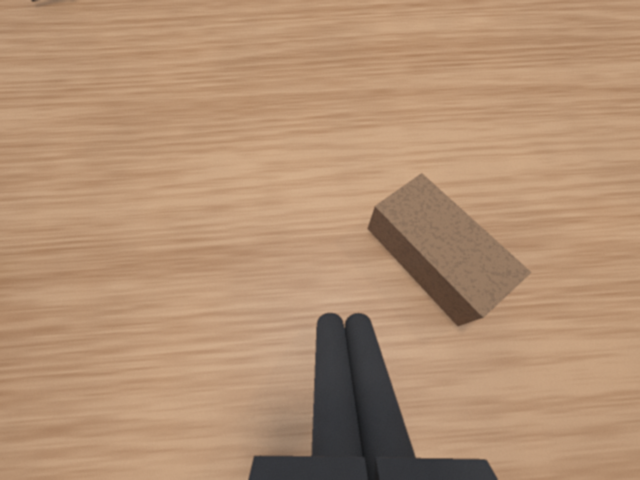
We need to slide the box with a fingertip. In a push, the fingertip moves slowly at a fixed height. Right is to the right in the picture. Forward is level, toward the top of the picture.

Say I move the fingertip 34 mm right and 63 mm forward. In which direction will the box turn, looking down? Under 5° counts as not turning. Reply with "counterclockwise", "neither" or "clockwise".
clockwise

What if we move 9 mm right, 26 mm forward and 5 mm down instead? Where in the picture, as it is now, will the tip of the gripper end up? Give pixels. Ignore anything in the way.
[360, 272]
